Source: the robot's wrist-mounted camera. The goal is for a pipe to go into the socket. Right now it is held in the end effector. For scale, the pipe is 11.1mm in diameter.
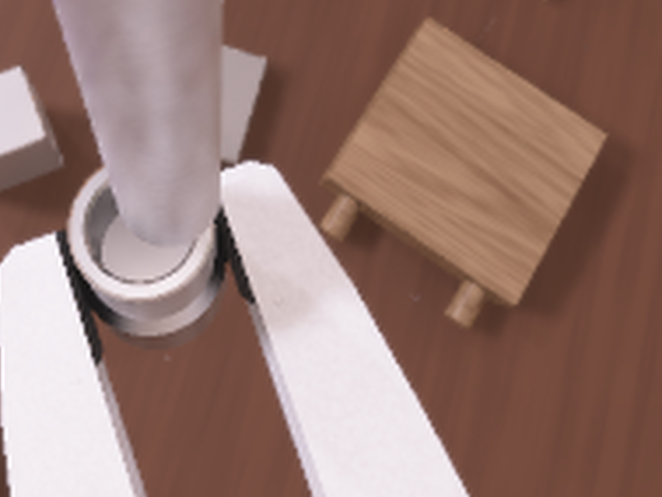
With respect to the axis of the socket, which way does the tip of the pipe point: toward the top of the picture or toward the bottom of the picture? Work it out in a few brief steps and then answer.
Tip at (168, 194)
30 mm back along its center line: (153, 90)
If it were straight, that would be at (153, 106)
The difference has a component of 16.4 px toward the top of the picture
At about 11.81 px/mm, that's 16.4 / 11.81 = 1.4 mm
Its rear end leans asin(1.4 / 30) = 3° that way, so its tip points toward the bottom of the picture
Answer: down
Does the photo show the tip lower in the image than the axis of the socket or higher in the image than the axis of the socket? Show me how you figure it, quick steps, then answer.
Tip at (168, 194), socket at (141, 224)
Gap along the axis ≈ 2.5 mm
Pushed straight in, it lands at (169, 200)
Its miss has a component of 24.9 px toward the top of the picture
Scale that way ≈ 9.26 px/mm
Offset = 24.9 / 9.26 = 2.7 mm
Answer: higher
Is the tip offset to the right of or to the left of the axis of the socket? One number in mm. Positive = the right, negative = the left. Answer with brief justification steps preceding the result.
Tip at (168, 194), socket at (141, 224)
Gap along the axis ≈ 2.5 mm
Pushed straight in, it lands at (169, 200)
Its miss has a component of 27.9 px to the right
Scale that way ≈ 9.2 px/mm
Offset = 27.9 / 9.2 = 3.0 mm
Answer: 3.0
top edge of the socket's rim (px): (143, 171)
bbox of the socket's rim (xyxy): [87, 171, 194, 280]
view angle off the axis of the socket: 12°
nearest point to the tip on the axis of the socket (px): (139, 219)
